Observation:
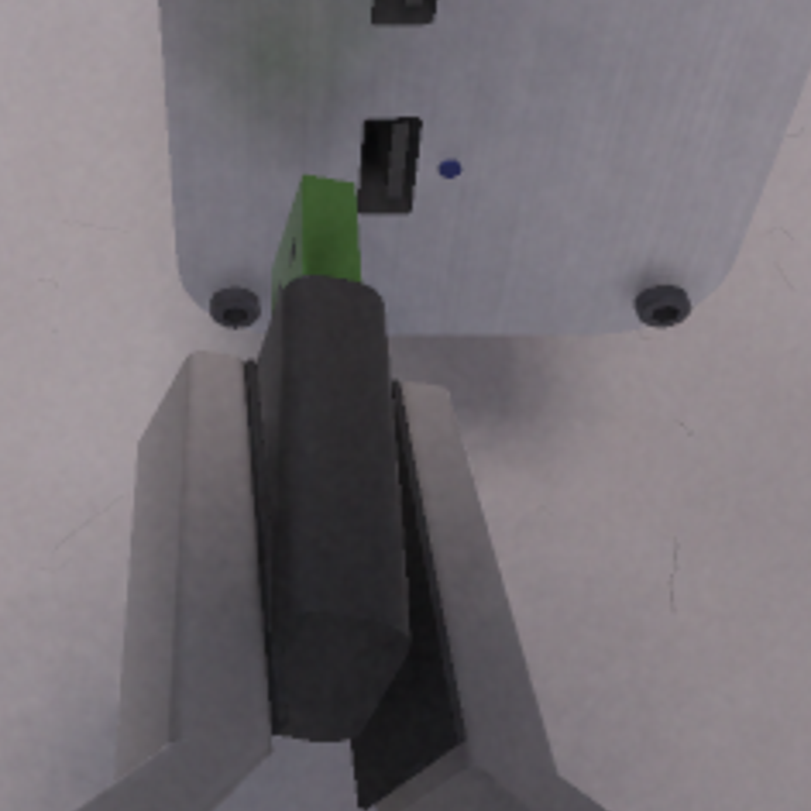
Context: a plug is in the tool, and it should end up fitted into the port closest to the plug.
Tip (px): (312, 226)
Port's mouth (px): (388, 168)
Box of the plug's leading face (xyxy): [271, 171, 356, 278]
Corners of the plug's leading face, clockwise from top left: (302, 171), (356, 181), (321, 278), (271, 268)
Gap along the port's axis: 6.6 mm
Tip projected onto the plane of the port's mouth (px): (307, 168)
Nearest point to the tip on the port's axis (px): (397, 226)
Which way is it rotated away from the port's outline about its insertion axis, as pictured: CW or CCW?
CW
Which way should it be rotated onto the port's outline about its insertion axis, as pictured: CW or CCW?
CCW
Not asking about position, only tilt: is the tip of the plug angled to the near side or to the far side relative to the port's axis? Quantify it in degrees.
Far side, 4°
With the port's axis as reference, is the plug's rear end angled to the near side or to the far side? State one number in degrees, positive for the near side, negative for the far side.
4
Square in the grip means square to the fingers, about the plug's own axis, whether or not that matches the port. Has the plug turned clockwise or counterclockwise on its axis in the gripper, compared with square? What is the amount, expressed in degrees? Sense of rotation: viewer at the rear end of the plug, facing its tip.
Counterclockwise, 7°
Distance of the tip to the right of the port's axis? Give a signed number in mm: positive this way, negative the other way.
-7.0
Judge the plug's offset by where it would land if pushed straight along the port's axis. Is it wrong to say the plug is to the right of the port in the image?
Yes
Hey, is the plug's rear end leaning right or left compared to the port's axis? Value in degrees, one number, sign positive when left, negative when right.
3
